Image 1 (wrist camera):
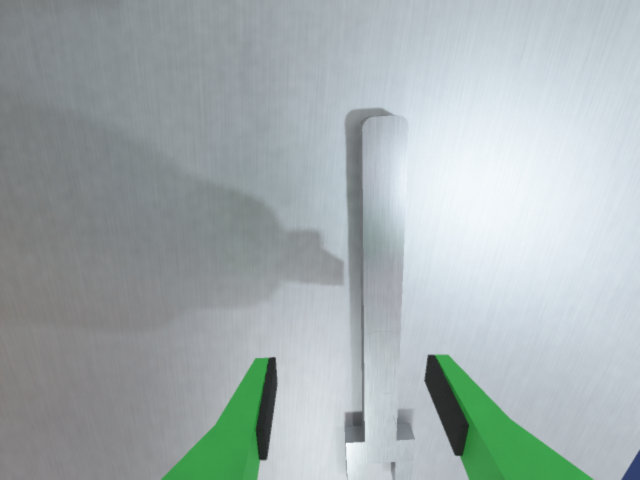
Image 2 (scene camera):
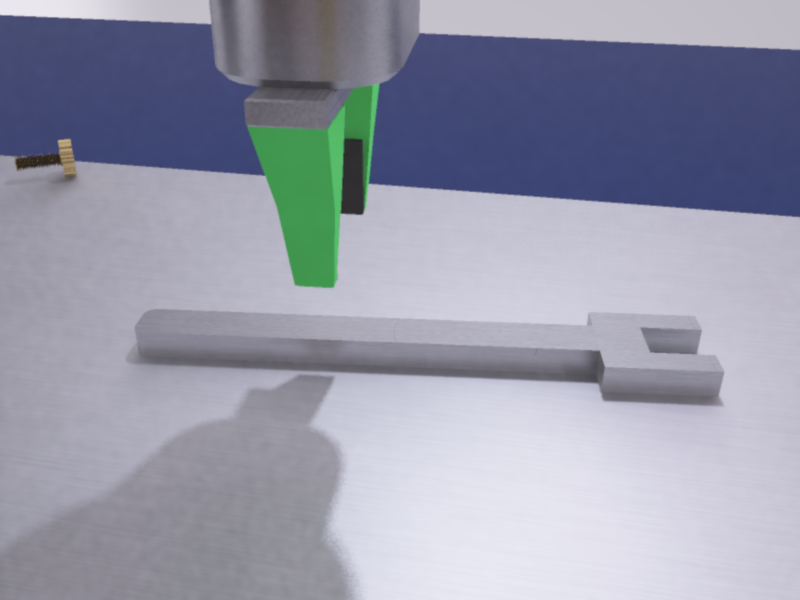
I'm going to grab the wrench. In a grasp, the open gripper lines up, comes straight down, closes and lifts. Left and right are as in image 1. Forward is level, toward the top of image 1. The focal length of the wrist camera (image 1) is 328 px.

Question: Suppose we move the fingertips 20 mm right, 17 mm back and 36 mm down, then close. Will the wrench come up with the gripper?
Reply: No
